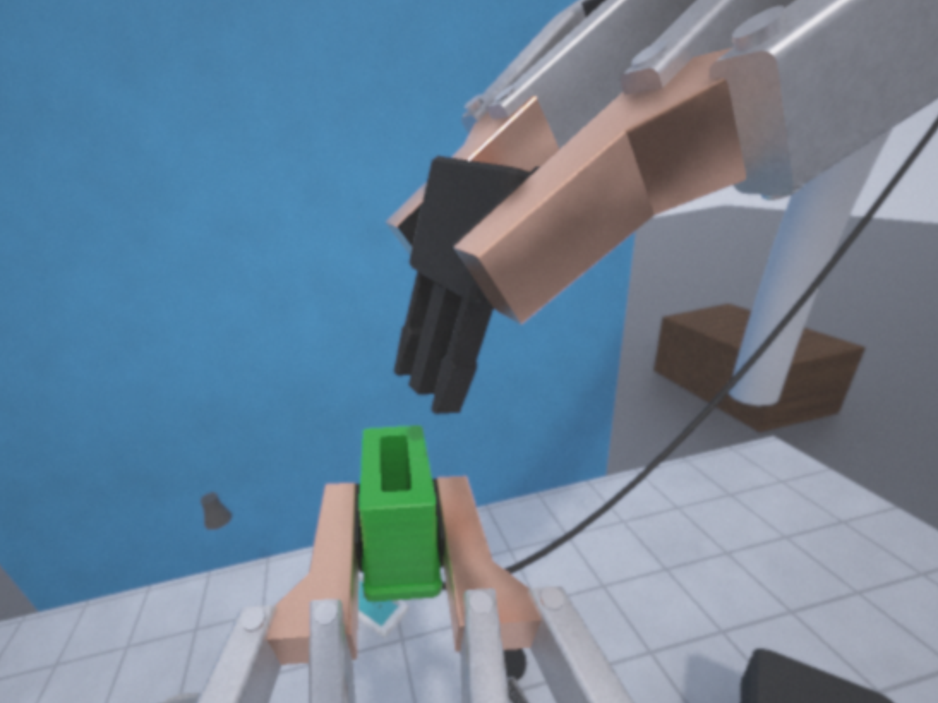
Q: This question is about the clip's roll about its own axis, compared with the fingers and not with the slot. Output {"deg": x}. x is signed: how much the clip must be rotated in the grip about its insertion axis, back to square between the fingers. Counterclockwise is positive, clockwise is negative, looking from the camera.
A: {"deg": -10}
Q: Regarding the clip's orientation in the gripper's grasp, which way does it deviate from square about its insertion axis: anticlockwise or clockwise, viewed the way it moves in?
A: Anticlockwise
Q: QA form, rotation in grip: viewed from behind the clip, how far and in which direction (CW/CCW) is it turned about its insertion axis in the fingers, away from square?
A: 10° CCW
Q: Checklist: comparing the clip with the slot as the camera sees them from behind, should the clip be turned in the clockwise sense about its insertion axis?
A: Yes
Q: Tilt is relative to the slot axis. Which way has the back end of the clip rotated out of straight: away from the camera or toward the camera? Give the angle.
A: Away from the camera, 2°
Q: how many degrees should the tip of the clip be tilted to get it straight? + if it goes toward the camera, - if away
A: -2°
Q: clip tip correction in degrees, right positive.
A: 15
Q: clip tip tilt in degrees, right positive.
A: -15
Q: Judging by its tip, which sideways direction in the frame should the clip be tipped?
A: Right
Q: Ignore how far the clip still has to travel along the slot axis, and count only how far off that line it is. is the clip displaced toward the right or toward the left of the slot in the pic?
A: toward the right
